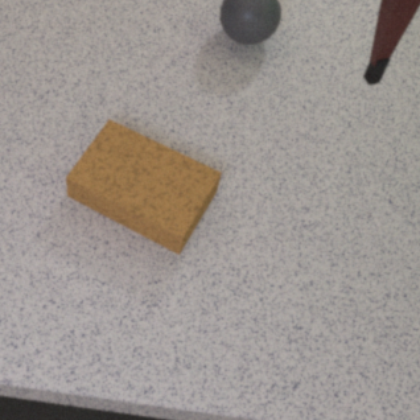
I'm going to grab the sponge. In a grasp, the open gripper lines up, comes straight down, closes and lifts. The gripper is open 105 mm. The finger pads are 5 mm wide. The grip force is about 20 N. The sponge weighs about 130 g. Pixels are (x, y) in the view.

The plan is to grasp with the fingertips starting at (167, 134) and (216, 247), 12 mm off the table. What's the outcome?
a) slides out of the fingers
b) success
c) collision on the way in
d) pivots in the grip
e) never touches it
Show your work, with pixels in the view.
Way in: clear.
The fingers overlap it by 15 mm from their tips.
They meet a corner or a slope.
That's too steep for friction to hold.
Answer: a
